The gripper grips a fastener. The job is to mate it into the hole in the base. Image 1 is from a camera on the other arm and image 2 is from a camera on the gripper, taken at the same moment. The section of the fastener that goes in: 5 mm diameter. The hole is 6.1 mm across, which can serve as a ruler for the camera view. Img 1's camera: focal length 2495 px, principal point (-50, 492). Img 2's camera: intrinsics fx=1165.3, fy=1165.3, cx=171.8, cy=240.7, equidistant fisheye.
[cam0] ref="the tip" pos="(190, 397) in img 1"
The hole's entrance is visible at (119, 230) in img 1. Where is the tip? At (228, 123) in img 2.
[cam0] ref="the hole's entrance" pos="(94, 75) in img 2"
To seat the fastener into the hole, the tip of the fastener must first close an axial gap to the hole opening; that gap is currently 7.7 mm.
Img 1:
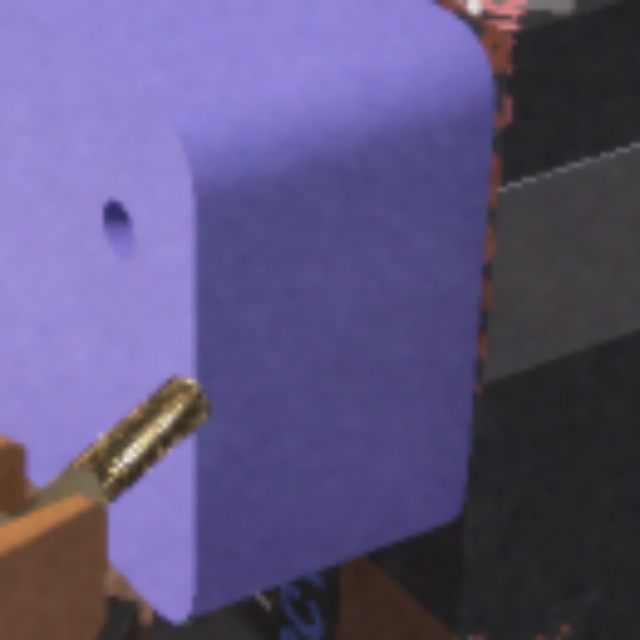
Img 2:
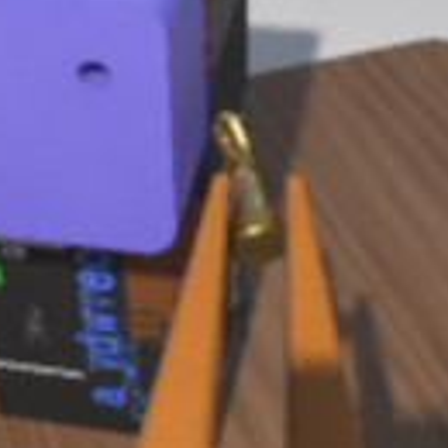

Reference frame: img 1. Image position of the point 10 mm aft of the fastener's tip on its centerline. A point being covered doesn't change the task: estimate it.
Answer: (116, 461)
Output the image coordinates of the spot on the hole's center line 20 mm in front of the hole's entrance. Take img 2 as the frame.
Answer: (62, 141)
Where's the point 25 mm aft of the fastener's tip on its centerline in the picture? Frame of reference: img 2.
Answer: (255, 232)
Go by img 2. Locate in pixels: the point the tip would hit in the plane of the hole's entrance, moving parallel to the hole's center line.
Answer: (235, 97)
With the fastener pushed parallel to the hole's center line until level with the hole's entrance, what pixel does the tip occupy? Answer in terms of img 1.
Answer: (265, 372)
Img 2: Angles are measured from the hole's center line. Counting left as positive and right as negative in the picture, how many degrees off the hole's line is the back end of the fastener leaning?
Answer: -21°
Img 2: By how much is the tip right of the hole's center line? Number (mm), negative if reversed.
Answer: 25
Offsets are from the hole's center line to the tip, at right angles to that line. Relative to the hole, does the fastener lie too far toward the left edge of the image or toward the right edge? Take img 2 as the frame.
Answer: It lies too far toward the right edge.
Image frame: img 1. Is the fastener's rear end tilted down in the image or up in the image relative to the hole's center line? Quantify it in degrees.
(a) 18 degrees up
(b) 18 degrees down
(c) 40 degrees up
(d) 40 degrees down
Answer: b
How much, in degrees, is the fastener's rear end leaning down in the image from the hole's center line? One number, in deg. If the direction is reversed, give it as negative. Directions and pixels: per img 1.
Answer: 18
